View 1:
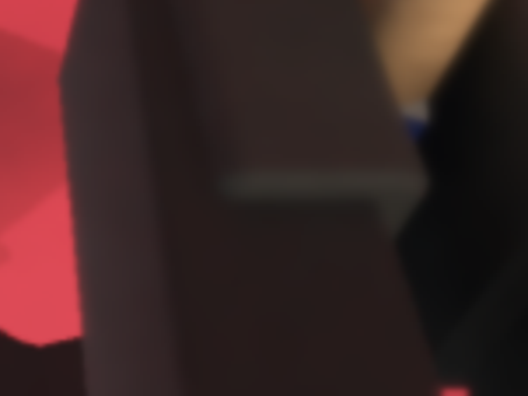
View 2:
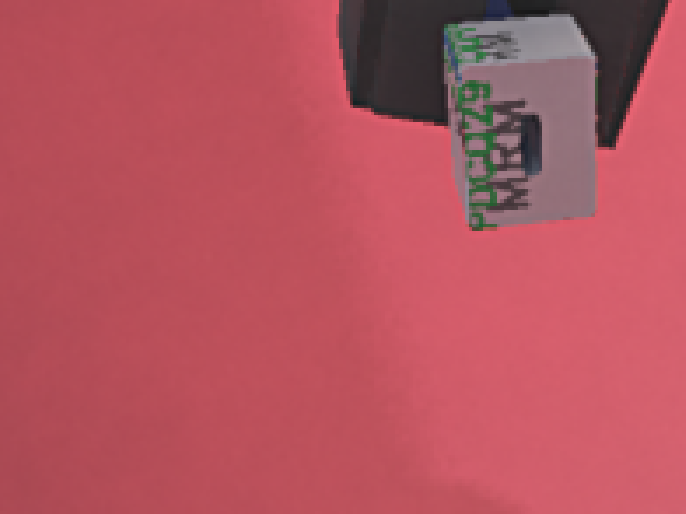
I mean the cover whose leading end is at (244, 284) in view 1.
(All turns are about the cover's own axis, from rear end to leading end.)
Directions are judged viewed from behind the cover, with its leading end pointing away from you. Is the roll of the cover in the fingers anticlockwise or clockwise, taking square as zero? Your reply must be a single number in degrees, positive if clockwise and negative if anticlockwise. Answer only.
16
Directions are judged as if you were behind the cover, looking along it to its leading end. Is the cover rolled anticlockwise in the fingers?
No
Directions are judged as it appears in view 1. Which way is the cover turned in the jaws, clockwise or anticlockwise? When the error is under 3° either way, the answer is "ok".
Clockwise
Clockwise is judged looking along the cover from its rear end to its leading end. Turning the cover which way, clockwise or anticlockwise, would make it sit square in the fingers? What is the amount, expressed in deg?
16° anticlockwise
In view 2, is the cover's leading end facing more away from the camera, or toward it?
Toward
